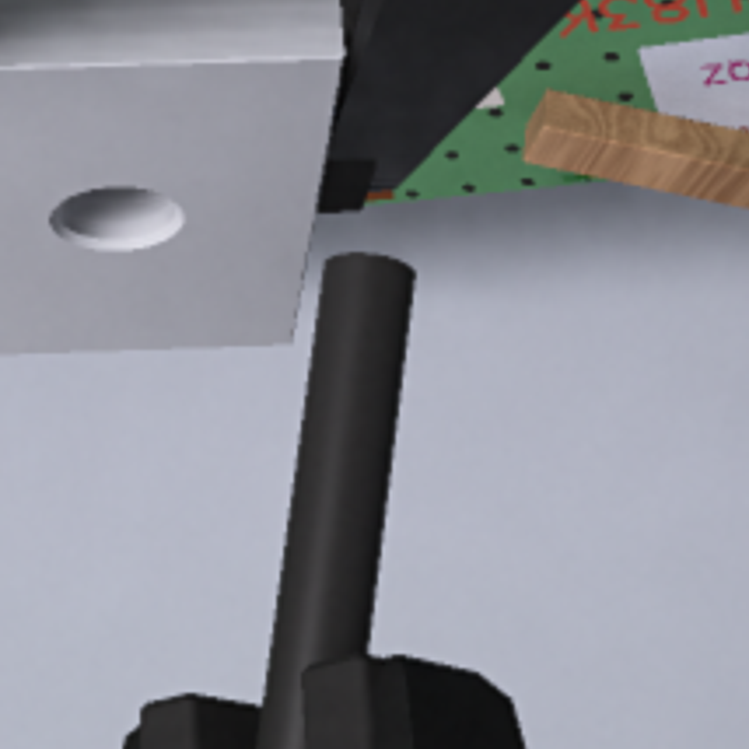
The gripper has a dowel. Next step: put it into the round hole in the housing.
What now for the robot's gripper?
Swing the dowel's tail end 11.4° to the right and 5.8° nearer to the camera, pivoting on its tip. Move the dowel 17.1 mm to the left and 4.2 mm further from the camera. Then push it straight in.
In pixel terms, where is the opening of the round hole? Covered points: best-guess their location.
(116, 220)
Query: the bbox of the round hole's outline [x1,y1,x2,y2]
[58, 191, 175, 247]
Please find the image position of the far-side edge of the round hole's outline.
(122, 246)
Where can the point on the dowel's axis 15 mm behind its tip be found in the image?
(340, 488)
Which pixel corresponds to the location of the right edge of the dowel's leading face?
(416, 275)
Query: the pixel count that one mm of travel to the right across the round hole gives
14.1
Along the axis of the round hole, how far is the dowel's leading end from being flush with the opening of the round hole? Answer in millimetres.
7.2 mm
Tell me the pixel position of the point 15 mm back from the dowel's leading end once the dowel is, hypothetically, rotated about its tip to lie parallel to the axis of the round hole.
(388, 483)
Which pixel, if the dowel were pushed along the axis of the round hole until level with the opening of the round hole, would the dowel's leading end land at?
(361, 174)
